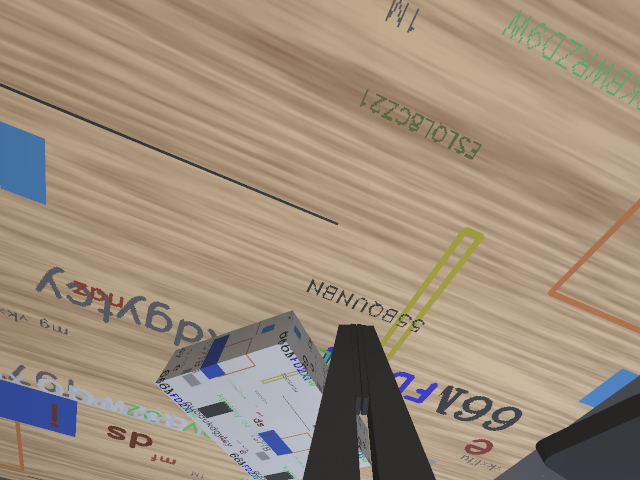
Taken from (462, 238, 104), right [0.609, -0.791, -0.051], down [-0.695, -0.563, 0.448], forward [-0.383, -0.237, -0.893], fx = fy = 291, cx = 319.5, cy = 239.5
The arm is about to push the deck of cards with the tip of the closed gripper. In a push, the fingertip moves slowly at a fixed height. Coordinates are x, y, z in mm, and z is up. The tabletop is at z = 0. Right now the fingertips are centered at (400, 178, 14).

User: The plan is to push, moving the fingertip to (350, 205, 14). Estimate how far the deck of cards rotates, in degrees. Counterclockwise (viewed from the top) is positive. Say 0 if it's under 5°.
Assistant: 30

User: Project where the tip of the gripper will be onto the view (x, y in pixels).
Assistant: (235, 367)

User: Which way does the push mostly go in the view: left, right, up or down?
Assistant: left

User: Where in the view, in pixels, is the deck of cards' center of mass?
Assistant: (274, 408)
